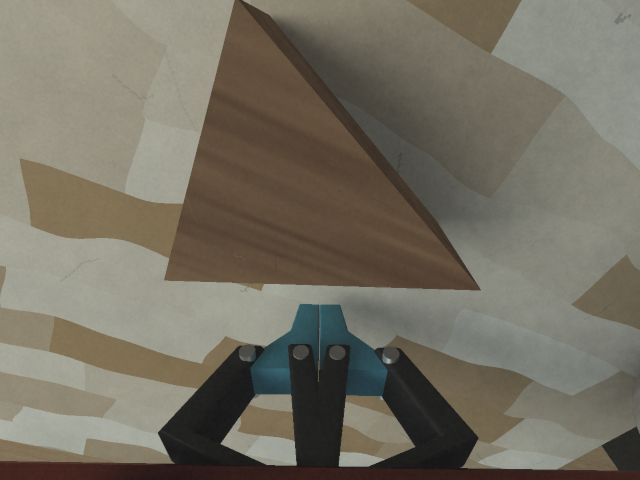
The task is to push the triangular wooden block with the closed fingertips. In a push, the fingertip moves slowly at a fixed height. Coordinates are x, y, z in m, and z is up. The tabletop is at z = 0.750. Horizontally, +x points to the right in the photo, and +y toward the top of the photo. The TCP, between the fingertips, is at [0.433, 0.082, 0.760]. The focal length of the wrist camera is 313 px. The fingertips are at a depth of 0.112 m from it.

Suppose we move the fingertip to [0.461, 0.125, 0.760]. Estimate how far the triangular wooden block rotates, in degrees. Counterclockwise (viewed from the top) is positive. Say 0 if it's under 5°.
25
